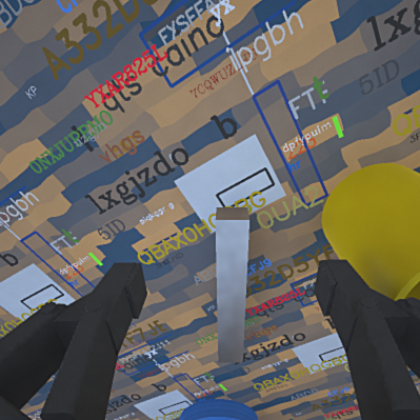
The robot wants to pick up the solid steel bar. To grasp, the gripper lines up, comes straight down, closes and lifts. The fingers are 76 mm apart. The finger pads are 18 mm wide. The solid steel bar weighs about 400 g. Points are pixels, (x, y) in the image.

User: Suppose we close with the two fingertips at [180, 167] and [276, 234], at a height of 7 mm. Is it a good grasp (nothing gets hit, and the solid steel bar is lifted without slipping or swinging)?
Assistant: No
